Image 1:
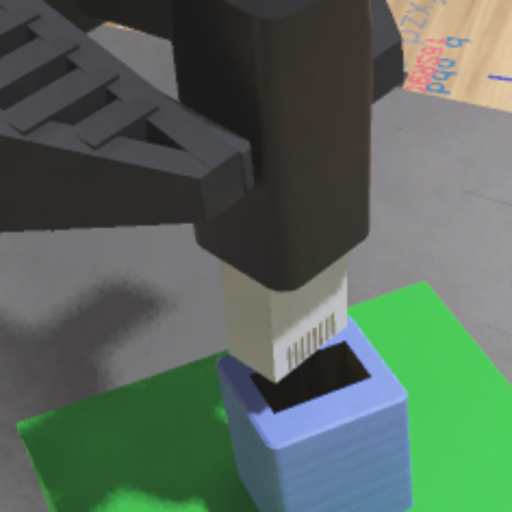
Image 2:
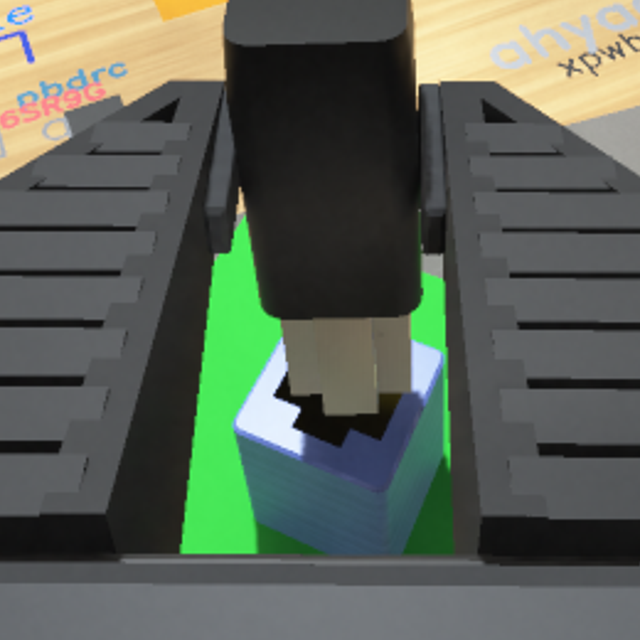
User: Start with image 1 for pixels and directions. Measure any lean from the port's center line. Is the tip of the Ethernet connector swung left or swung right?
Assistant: It's swung left.
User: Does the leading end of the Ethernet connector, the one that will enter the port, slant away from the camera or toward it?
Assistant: away
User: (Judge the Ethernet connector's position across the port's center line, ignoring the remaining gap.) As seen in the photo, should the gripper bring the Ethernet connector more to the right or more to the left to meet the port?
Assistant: It should bring it more to the right.
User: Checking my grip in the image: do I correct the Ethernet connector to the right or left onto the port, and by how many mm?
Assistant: Right, 2 mm
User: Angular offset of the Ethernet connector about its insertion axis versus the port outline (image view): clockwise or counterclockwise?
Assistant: counterclockwise
